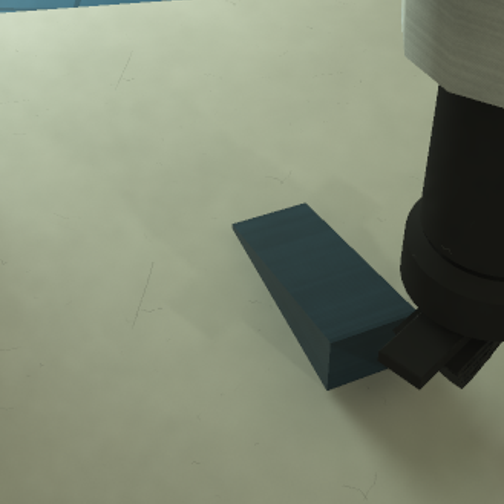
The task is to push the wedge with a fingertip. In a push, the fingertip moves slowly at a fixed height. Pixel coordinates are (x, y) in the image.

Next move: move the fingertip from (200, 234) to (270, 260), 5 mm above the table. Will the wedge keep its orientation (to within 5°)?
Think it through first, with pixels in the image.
In the image, it goes mostly right.
The center of mass is at (329, 296). Projected to the push's height, it's at (329, 304).
The push's line passes above the center of mass.
Pushing right, above the center of mass, turns it clockwise.
Answer: No.
